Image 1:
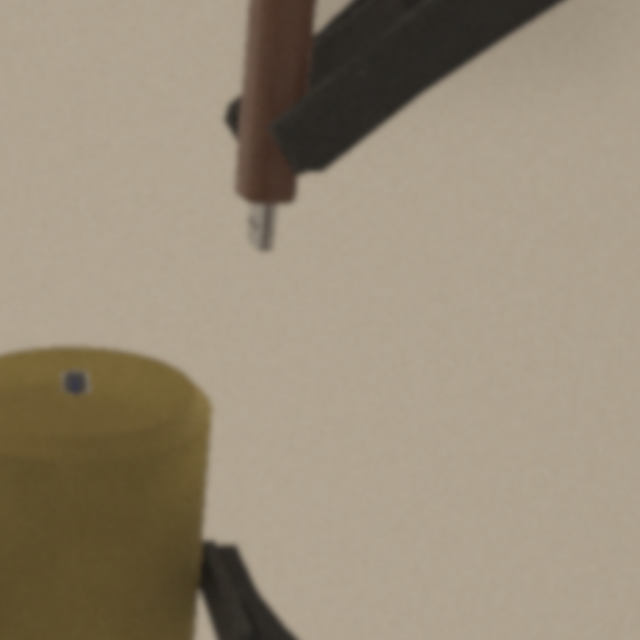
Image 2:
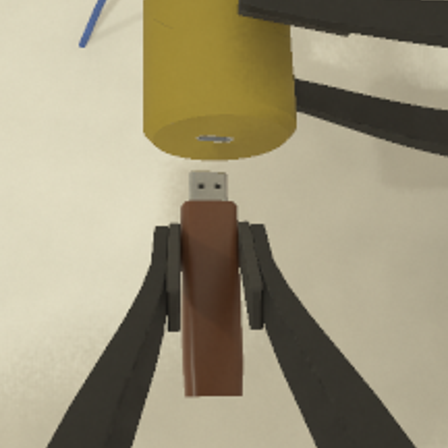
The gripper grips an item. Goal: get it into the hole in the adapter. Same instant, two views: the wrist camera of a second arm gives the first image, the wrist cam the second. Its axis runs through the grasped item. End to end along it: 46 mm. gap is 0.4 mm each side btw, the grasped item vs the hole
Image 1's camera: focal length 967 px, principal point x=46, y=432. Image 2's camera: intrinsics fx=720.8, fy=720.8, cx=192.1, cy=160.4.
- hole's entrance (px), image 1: x=75, y=382
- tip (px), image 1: x=259, y=245
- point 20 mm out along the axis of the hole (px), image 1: x=77, y=245
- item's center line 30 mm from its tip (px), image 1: x=279, y=23
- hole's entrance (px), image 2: x=214, y=138
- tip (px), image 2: x=207, y=172
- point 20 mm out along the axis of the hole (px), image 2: x=217, y=213
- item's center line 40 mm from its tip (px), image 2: x=212, y=366
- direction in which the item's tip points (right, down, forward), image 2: [-0.02, -0.95, 0.31]
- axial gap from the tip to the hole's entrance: 18.0 mm
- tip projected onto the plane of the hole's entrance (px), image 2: x=205, y=95
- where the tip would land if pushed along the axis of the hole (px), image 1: x=249, y=361
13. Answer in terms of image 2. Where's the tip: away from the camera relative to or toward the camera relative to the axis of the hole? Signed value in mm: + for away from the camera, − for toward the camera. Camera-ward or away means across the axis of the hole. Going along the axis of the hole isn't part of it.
-28.3
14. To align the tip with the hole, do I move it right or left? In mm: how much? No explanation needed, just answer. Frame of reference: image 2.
right, 1.9 mm
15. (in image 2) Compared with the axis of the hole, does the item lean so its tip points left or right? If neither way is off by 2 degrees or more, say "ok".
ok
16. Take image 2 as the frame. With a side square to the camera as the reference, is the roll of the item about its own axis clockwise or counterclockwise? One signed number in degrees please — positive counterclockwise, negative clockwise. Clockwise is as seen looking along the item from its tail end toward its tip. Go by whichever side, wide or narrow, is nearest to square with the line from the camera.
-12
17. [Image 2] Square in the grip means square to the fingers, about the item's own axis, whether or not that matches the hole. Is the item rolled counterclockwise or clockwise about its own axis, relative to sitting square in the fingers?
clockwise
